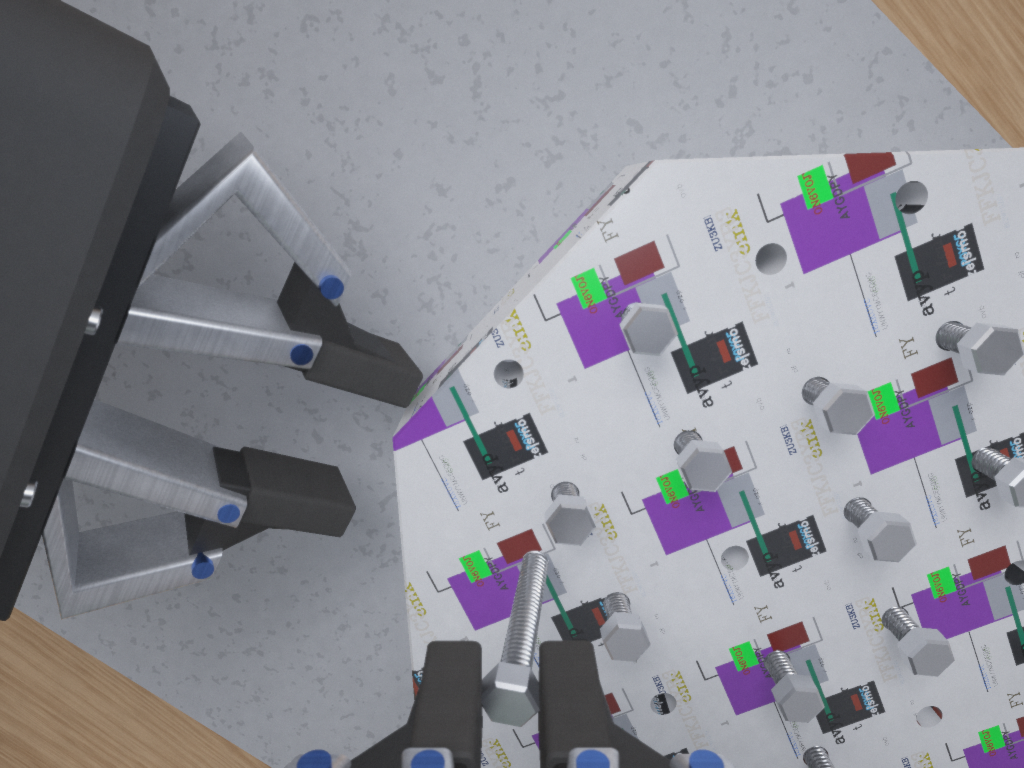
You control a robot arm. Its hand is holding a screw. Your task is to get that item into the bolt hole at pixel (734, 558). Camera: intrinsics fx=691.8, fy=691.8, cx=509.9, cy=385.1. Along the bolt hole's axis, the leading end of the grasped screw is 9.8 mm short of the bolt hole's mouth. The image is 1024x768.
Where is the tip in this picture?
(535, 561)
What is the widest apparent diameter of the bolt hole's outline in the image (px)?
28 px
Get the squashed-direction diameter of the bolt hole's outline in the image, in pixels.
24 px
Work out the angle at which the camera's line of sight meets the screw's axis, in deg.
38 degrees
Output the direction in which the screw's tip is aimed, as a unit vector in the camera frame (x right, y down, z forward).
[0.15, -0.39, 0.91]
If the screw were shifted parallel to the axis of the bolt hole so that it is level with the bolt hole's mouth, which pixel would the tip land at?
(534, 539)
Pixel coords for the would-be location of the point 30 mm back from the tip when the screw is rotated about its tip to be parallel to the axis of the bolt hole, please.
(541, 646)
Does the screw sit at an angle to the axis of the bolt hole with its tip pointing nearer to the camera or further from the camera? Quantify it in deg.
nearer, 4 degrees
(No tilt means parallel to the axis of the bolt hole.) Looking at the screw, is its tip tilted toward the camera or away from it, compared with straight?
toward
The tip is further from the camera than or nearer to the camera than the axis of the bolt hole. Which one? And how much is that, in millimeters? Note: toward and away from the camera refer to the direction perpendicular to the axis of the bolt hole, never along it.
nearer, 21 mm
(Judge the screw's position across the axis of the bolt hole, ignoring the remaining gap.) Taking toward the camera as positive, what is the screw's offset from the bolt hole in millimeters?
21 mm
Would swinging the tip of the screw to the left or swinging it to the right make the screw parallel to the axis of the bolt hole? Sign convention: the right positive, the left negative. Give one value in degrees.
-11
